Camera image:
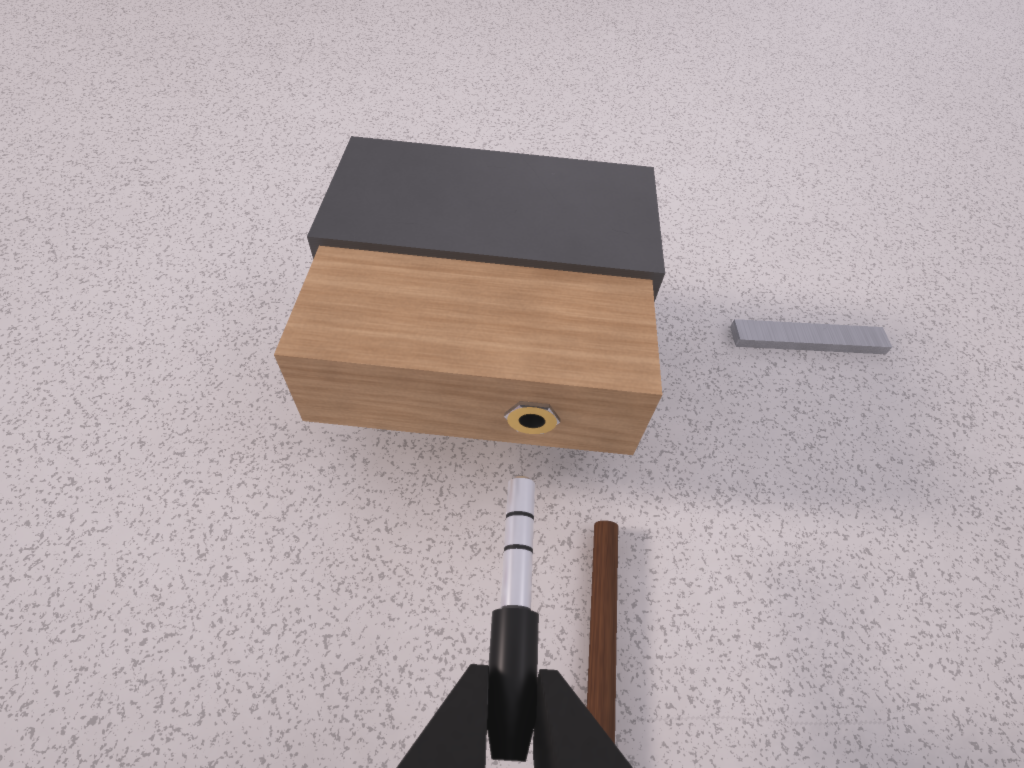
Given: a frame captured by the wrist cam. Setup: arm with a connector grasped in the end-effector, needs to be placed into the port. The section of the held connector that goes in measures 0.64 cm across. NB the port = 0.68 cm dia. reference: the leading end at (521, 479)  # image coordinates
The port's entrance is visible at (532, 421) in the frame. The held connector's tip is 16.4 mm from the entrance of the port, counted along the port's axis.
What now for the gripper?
Move the connector 1 mm right. Then slide it straight in.
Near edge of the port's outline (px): (532, 413)
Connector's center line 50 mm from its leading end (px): (510, 726)
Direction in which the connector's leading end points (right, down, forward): [0.06, -0.82, 0.57]
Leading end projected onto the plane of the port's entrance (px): (526, 421)
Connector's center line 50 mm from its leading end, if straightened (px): (502, 725)
